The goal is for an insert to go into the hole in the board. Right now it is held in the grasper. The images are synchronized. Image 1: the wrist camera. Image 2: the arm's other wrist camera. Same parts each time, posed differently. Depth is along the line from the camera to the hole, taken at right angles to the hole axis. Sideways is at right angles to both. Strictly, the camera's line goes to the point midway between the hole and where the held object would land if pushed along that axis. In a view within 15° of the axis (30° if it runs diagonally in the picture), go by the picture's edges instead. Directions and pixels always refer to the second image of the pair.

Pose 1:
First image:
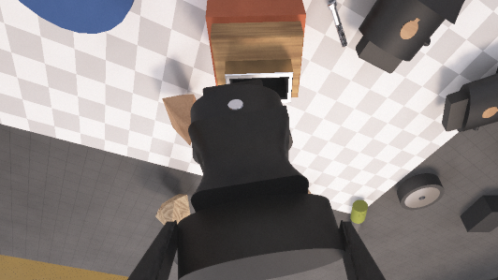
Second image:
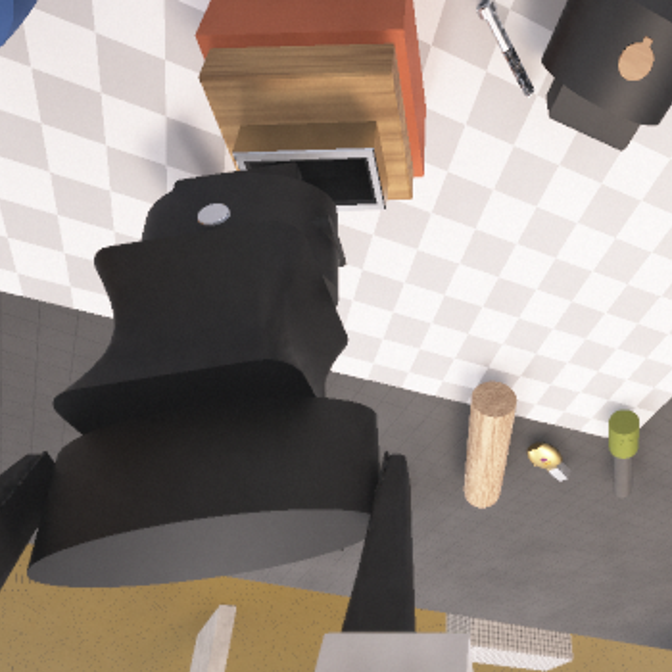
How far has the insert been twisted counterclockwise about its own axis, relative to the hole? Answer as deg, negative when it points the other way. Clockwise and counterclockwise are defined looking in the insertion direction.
3
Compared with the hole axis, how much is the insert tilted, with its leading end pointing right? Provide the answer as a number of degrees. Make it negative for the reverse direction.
-5
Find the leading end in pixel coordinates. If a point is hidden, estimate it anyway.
(246, 190)
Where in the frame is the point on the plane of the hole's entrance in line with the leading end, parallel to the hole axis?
(253, 165)

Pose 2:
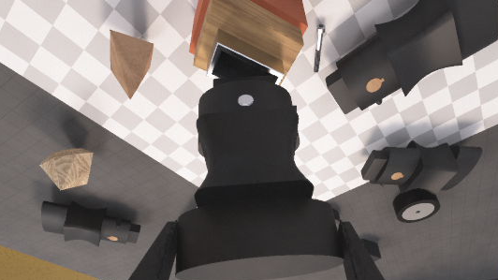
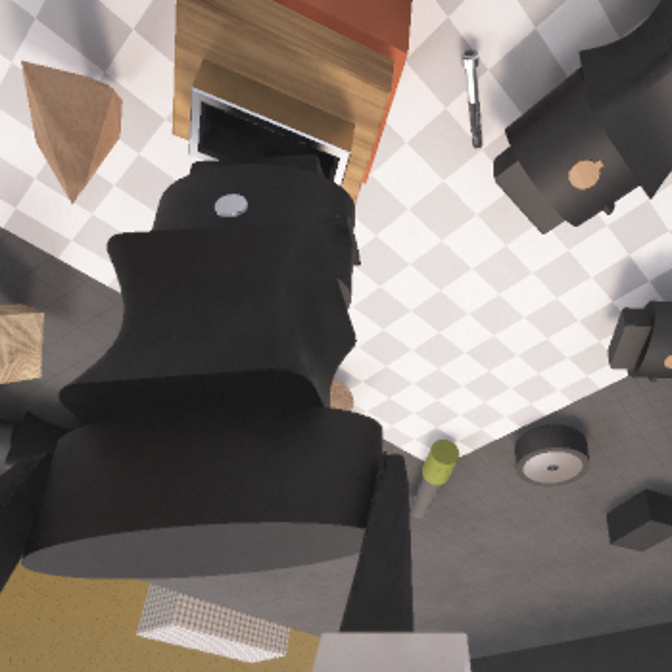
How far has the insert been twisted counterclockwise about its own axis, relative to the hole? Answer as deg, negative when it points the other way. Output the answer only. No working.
27
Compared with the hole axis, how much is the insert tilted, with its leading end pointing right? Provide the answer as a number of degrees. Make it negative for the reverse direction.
-3
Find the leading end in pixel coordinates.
(264, 178)
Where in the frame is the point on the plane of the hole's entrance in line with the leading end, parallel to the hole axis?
(268, 162)
